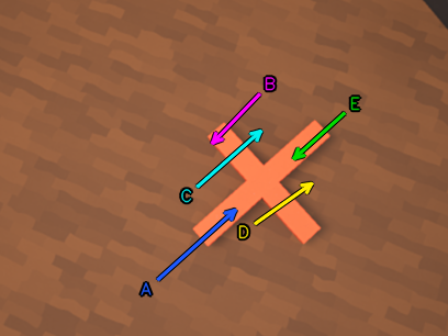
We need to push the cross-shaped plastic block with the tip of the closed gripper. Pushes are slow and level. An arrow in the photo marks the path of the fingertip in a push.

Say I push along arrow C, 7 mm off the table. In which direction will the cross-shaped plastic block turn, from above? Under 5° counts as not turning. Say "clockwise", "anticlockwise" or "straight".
clockwise
